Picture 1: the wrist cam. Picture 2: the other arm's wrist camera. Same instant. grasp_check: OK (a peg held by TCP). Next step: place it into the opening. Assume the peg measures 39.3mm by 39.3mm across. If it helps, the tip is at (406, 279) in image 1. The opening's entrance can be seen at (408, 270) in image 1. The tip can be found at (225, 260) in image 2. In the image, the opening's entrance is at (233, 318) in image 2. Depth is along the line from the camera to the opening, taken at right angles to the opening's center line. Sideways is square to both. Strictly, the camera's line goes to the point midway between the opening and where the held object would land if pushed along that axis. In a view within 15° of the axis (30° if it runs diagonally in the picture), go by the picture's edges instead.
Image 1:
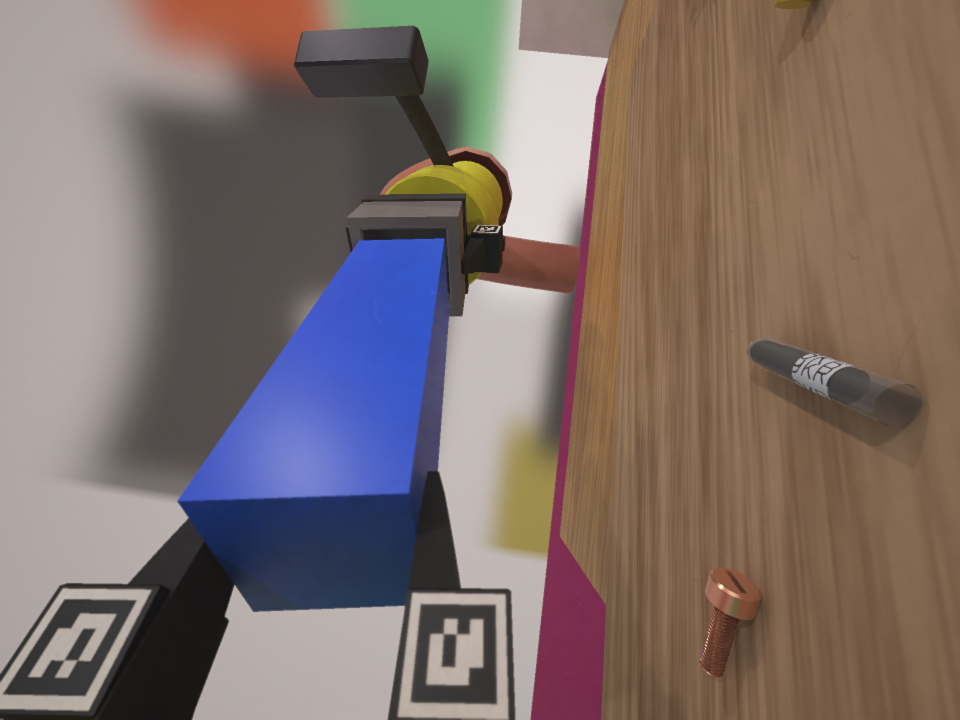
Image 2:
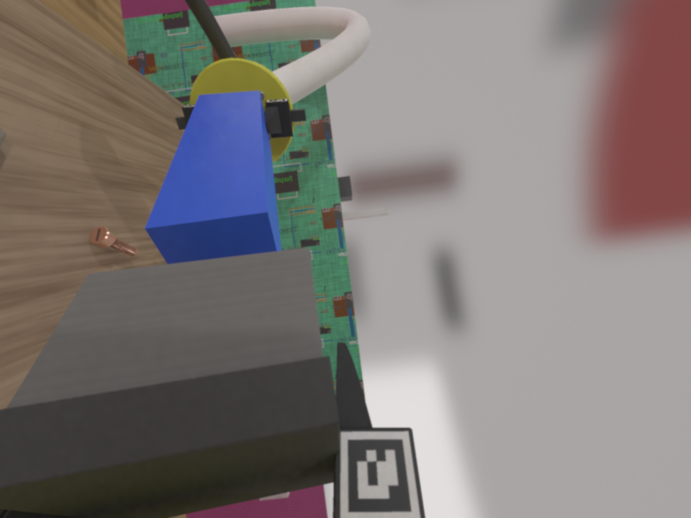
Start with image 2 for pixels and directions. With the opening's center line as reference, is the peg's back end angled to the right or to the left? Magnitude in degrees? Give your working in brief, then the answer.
Tip at (225, 260)
50 mm back along its center line: (231, 191)
If it were straight, that would be at (237, 191)
The difference has a component of 5.7 px to the left
At about 2.15 px/mm, that's 5.7 / 2.15 = 2.7 mm
Its back end leans asin(2.7 / 50) = 3° that way, so its tip points to the right
Final answer: 3 degrees left
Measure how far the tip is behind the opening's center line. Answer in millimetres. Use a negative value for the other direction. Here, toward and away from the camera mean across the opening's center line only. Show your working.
Image 2: tip at (225, 260), opening at (233, 318)
Image 1: tip at (406, 279), opening at (408, 270)
Let g be the gap along the axis, d the offset away from image 2's camera, and s the offset to the right in image 2
s ≈ -5.4 mm
In image 2 it looks 21.6 mm out along the axis: 0.83 g - 0.56 d - 0.02 s = 21.6
In image 1 it looks 4.3 mm out along the axis: 0.41 g + 0.59 d + 0.69 s = 4.3
Solving: g = 23.9 mm, d = -3.0 mm
Final answer: -3.0
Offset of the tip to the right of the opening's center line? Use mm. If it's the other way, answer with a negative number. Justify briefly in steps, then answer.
Tip at (225, 260), opening at (233, 318)
Gap along the axis ≈ 23.9 mm
Pushed straight in, it lands at (216, 312)
Its miss has a component of 17.2 px to the left
Scale that way ≈ 3.22 px/mm
Offset = 17.2 / 3.22 = 5.3 mm
Final answer: -5.3
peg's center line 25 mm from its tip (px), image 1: (400, 301)
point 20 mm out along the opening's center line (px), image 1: (401, 285)
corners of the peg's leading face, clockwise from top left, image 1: (359, 240), (444, 238), (449, 313), (373, 316)
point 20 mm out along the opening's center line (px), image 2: (238, 275)
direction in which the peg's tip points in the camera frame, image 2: [0.22, 0.69, -0.68]
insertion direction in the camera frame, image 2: [0.17, 0.70, -0.69]
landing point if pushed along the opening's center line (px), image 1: (414, 261)
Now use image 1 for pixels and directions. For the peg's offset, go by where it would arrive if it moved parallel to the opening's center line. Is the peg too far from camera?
No
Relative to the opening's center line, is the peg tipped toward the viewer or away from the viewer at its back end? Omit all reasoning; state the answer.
toward
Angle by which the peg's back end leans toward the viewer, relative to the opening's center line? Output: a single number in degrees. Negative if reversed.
2
